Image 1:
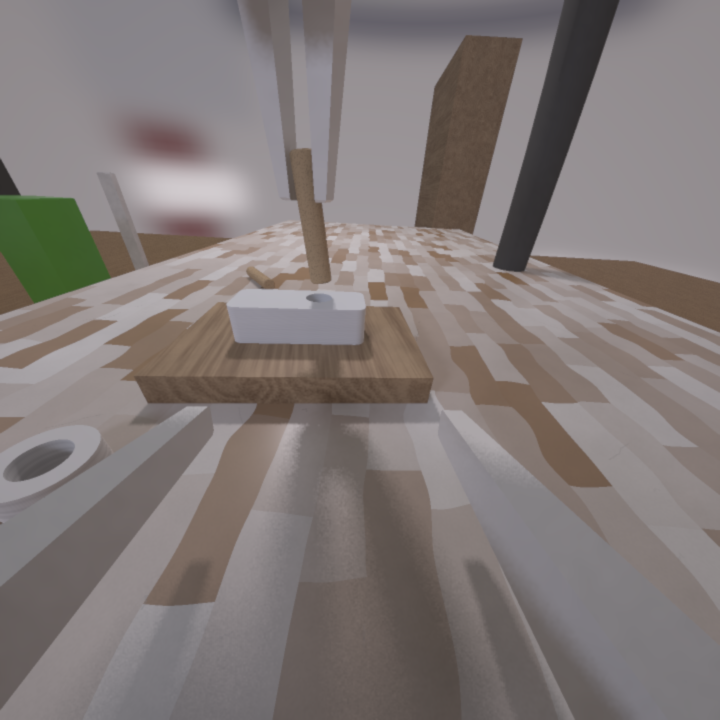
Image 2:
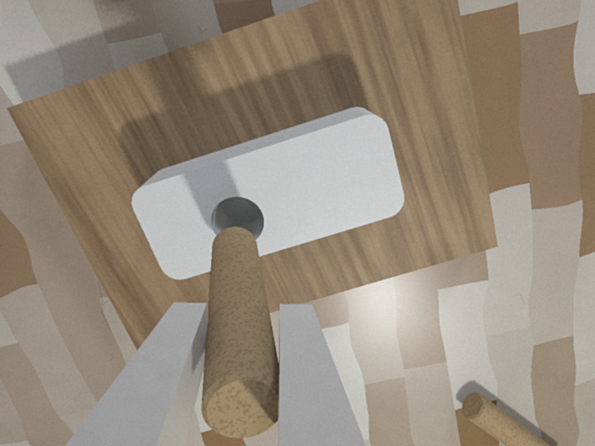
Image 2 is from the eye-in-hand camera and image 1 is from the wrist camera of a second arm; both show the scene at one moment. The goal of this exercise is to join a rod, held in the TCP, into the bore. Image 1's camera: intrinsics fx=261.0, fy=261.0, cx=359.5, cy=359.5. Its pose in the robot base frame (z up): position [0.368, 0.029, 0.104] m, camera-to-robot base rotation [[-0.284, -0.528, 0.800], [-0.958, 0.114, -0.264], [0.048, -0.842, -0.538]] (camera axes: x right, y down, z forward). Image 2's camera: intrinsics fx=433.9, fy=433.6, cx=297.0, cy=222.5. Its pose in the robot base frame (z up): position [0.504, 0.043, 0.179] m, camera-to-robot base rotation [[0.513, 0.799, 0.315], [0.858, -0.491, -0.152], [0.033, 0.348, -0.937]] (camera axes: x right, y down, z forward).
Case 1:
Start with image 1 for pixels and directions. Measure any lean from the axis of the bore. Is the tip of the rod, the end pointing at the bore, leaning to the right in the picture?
Yes
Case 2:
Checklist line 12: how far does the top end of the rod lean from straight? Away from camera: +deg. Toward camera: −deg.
2.4°
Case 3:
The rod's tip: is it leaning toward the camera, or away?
toward
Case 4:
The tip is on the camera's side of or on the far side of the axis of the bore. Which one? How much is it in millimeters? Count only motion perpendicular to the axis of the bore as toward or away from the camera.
4.3 mm to the far side
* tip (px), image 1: [321, 281]
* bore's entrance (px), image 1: [319, 297]
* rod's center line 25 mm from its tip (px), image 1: [315, 241]
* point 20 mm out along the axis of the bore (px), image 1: [317, 267]
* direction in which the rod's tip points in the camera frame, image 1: [0.07, 0.85, 0.52]
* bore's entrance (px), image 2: [237, 222]
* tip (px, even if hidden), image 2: [234, 246]
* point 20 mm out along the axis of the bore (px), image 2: [230, 246]
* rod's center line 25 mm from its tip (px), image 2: [236, 283]
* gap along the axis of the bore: 9.5 mm
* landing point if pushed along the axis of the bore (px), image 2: [237, 235]
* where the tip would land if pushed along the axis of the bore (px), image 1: [321, 295]
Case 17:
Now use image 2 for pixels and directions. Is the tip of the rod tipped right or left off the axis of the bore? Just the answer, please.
left
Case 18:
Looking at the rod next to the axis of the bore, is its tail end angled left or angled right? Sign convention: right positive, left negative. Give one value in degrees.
6.7
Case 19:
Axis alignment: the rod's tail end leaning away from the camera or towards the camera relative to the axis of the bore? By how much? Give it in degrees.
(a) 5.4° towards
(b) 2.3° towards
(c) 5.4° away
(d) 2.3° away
b
